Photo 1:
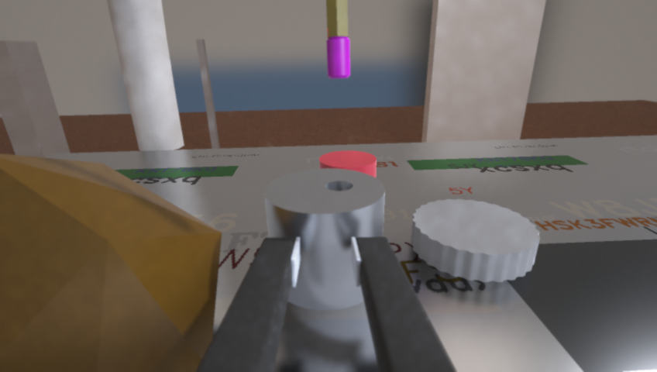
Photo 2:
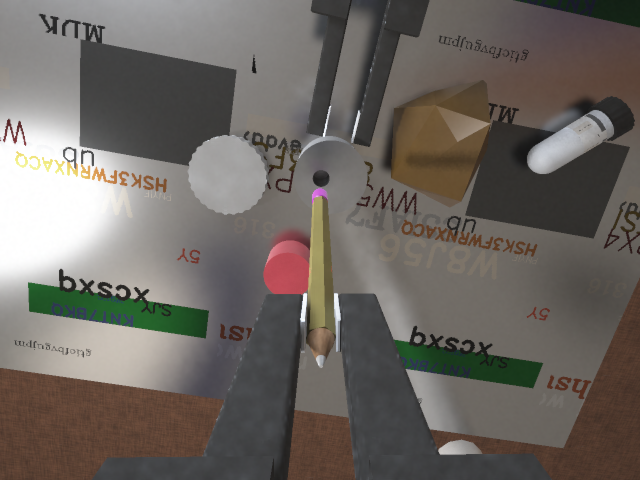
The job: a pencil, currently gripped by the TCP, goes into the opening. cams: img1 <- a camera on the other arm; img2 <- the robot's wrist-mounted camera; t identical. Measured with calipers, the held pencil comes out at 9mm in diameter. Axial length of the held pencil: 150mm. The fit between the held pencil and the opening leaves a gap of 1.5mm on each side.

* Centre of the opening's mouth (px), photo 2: (321, 178)
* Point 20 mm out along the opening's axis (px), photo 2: (321, 183)

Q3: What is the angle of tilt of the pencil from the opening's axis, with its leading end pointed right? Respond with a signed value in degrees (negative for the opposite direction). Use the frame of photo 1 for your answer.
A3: 1
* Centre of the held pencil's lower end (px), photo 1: (339, 78)
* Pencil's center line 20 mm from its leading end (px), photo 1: (337, 23)
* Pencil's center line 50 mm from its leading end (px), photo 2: (320, 225)
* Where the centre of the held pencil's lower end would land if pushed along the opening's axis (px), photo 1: (339, 183)

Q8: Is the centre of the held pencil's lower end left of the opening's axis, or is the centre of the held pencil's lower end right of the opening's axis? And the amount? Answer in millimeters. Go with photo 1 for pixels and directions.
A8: Right, 0.2 mm
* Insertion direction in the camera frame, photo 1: [0.02, 0.93, 0.37]
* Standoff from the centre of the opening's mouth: 44.8 mm
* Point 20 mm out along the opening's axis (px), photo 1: (338, 141)
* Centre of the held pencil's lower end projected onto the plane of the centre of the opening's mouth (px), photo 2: (319, 182)
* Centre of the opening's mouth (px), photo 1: (339, 185)
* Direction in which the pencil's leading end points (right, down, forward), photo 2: [-0.01, -0.38, 0.93]

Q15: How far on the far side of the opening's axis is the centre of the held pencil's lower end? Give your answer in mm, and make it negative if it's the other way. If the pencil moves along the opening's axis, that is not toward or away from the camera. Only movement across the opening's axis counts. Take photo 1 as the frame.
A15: 2.7

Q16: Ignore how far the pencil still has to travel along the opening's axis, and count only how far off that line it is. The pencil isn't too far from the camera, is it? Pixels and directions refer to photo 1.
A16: Yes, it is.
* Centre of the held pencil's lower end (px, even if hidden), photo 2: (320, 195)
